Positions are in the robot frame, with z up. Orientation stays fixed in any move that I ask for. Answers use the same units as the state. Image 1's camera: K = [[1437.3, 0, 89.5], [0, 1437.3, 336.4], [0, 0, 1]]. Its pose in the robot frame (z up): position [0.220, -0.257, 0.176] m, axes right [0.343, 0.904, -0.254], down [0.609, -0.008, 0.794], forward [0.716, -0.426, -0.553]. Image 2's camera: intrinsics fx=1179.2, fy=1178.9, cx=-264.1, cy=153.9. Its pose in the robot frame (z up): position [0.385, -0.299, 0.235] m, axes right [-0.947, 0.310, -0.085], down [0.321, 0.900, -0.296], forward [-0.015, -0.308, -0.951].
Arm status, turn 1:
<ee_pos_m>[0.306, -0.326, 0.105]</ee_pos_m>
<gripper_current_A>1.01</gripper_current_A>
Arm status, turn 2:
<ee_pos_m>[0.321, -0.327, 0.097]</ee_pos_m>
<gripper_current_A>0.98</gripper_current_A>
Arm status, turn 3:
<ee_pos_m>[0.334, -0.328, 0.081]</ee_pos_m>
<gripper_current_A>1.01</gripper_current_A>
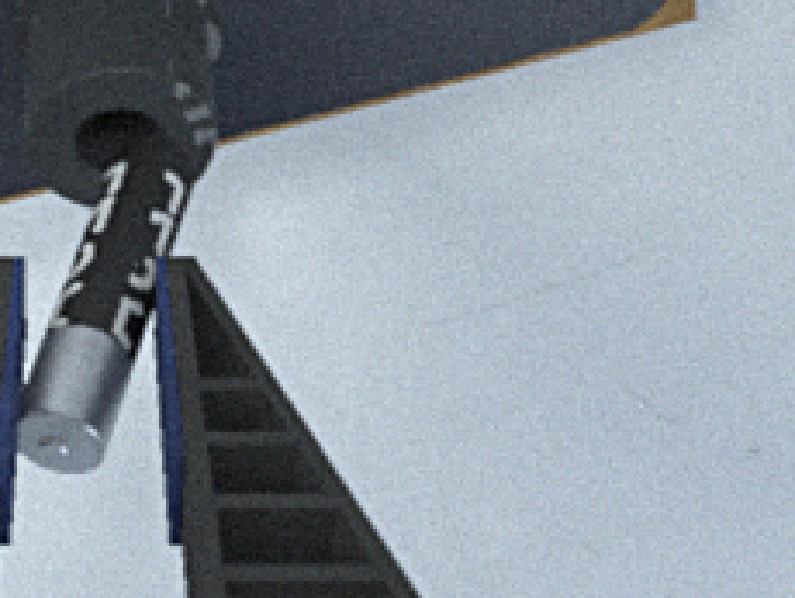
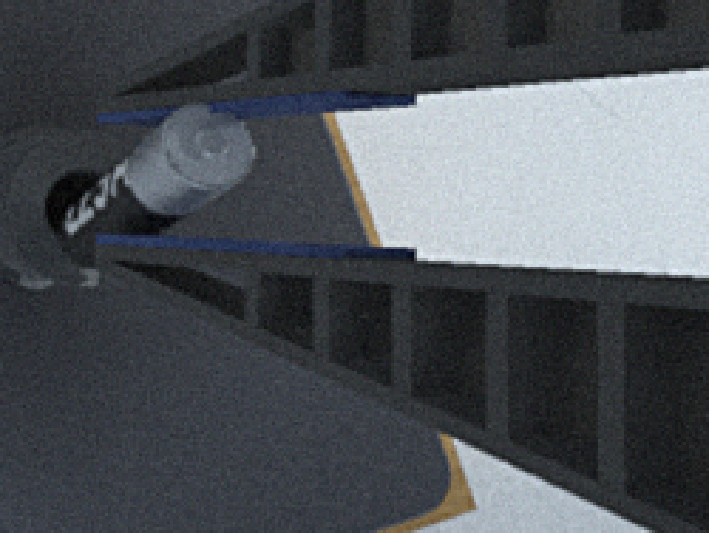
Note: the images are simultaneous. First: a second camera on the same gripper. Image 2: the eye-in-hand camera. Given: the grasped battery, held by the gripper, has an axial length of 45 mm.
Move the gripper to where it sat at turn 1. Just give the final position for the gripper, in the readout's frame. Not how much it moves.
[0.306, -0.326, 0.105]
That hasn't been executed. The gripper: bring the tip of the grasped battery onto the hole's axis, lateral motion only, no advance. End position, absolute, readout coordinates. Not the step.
[0.333, -0.332, 0.082]
